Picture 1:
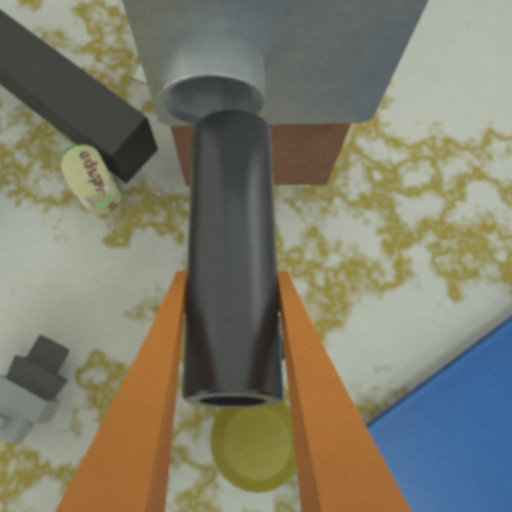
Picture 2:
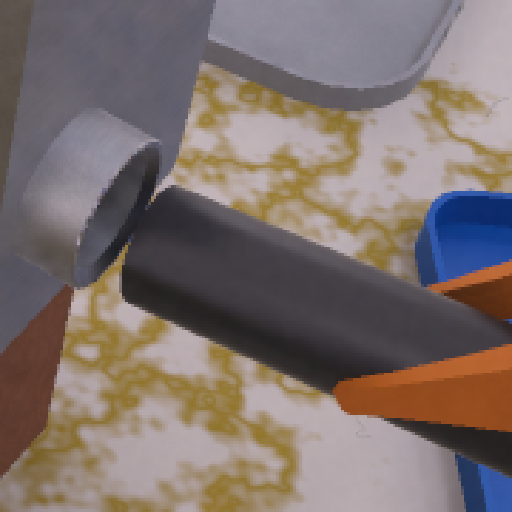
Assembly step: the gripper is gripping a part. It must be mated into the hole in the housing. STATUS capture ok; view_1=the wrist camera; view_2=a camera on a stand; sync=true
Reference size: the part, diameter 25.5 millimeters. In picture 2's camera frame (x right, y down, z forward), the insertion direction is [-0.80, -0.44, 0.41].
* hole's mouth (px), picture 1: [211, 103]
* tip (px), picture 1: [231, 134]
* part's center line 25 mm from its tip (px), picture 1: [231, 202]
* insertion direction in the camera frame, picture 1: [0.01, -0.93, 0.36]
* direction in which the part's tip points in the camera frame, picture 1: [0.01, -0.87, 0.49]
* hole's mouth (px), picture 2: [118, 215]
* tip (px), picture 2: [154, 244]
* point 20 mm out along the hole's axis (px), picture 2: [207, 265]
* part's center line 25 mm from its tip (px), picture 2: [267, 294]
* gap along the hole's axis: 6 mm
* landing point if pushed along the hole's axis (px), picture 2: [127, 229]
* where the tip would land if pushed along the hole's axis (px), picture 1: [231, 117]
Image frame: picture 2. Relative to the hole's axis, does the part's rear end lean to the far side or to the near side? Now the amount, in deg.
6 degrees to the near side
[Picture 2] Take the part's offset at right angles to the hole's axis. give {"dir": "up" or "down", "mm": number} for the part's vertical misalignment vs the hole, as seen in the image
{"dir": "down", "mm": 2}
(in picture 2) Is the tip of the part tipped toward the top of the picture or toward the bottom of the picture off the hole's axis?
down
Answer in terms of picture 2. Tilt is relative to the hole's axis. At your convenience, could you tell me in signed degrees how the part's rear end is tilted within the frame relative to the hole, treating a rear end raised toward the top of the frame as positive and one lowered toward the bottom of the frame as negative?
+6°
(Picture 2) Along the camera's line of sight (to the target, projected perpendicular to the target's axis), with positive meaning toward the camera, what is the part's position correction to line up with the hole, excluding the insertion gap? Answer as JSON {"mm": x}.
{"mm": 11}
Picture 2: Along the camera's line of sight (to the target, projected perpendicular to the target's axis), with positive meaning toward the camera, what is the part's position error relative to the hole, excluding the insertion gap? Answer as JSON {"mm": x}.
{"mm": -11}
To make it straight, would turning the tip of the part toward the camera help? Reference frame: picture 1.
Yes
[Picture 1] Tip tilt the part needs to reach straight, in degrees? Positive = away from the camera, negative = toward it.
-9°
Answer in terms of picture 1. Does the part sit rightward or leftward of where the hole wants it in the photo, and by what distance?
Rightward, 6 mm
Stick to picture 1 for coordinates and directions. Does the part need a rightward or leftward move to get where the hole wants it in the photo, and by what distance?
Leftward, 6 mm
